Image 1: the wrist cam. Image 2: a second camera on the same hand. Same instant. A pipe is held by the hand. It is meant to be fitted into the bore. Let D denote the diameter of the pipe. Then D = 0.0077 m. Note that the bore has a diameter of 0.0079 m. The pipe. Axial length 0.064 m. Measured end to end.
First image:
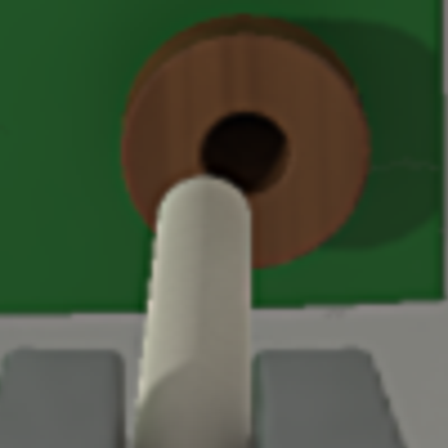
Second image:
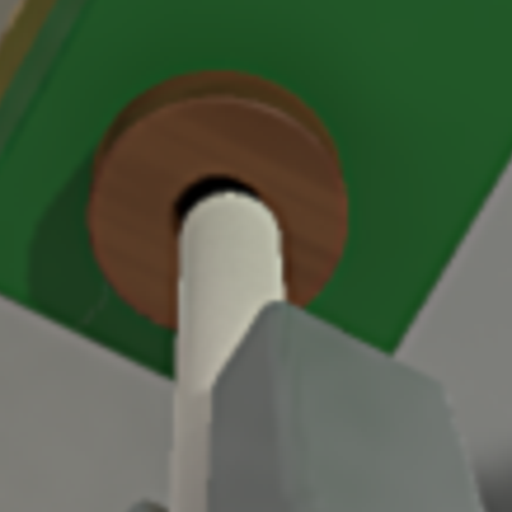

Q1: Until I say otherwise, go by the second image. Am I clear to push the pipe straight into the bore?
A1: Not yet. Shift the pipe 0.9 mm left and 3.9 mm away from the camera. Then guide it straight in.

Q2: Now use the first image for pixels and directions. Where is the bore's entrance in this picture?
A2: (246, 154)

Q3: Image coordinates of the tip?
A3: (204, 220)

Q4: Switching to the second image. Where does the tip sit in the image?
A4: (230, 239)

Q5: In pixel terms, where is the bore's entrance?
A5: (217, 220)

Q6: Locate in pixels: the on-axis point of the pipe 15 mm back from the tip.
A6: (231, 303)

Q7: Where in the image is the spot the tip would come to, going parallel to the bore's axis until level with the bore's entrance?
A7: (227, 178)

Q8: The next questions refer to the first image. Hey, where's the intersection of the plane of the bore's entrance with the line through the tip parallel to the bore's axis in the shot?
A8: (203, 168)
